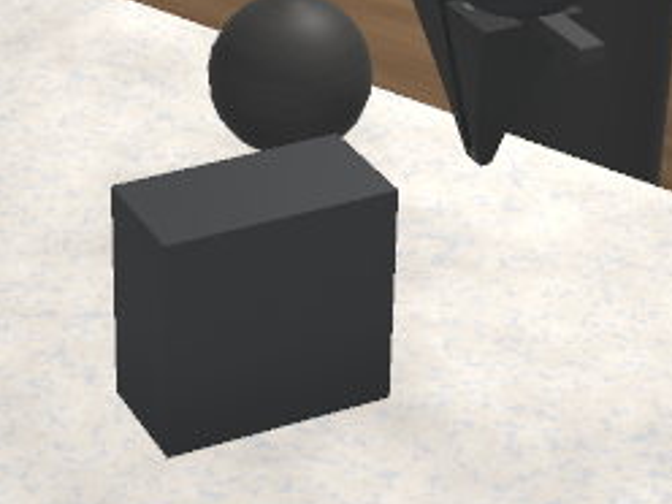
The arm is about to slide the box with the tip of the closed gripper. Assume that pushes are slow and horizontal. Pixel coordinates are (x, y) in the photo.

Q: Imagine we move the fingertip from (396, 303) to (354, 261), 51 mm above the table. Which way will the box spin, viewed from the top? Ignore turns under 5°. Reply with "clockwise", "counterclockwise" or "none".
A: counterclockwise
